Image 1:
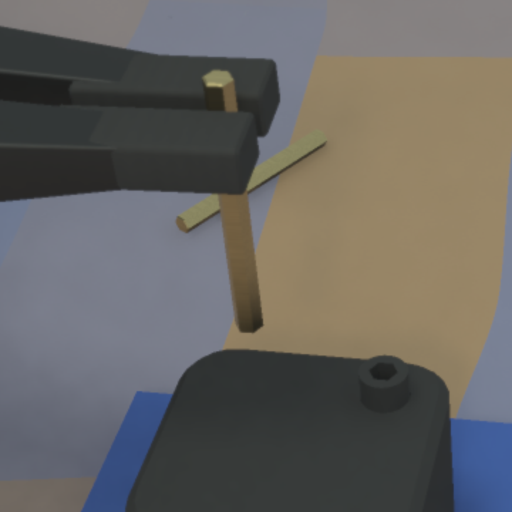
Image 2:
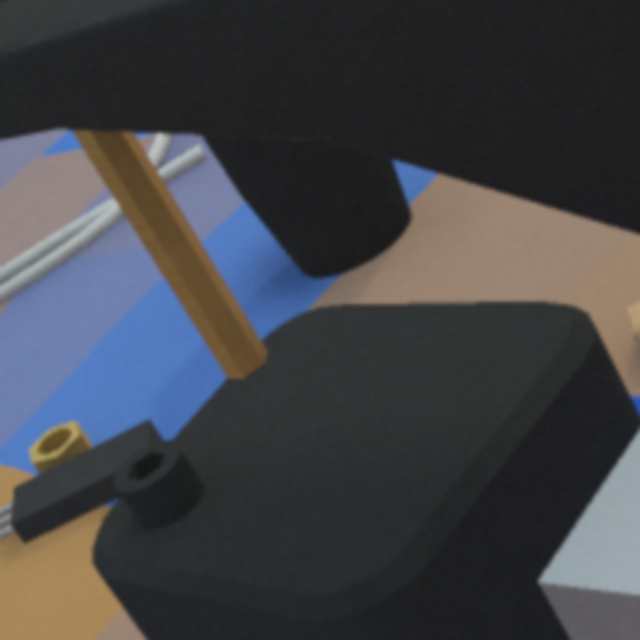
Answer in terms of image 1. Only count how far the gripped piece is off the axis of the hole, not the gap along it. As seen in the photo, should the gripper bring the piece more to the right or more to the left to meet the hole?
It should bring it more to the right.
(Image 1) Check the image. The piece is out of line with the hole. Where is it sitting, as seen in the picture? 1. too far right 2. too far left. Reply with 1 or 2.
2
